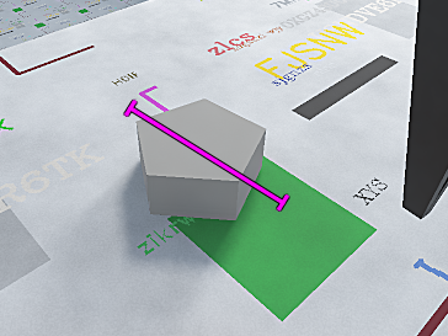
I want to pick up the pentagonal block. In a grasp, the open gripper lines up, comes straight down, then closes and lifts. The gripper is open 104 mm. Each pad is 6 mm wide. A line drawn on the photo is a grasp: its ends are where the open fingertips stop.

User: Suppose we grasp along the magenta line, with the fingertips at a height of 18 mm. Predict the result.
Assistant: It's held firmly, and lifts cleanly.
